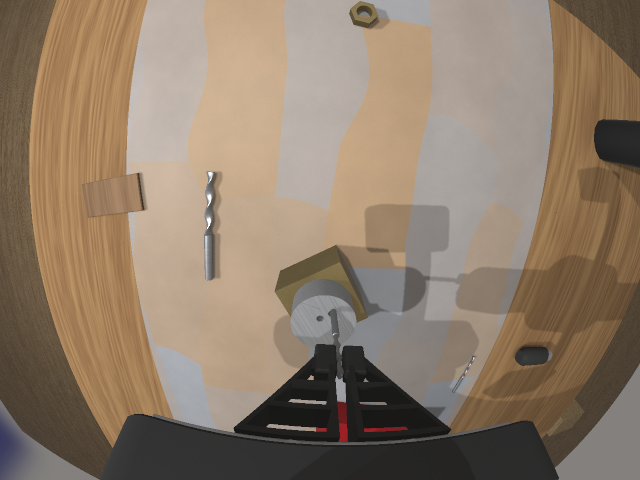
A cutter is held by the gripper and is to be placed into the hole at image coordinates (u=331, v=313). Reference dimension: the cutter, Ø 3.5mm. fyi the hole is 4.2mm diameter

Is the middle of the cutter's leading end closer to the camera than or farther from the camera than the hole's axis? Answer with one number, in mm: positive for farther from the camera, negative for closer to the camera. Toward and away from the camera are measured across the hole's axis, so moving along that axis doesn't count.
-4
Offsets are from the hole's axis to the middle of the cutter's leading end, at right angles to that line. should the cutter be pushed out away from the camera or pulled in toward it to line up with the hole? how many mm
pushed out away from the camera, 4 mm
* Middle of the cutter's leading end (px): [333, 311]
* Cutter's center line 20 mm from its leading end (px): [335, 333]
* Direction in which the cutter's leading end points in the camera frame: [-0.02, -0.31, 0.95]
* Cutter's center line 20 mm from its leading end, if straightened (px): [335, 333]
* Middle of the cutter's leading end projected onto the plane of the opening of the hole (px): [332, 307]
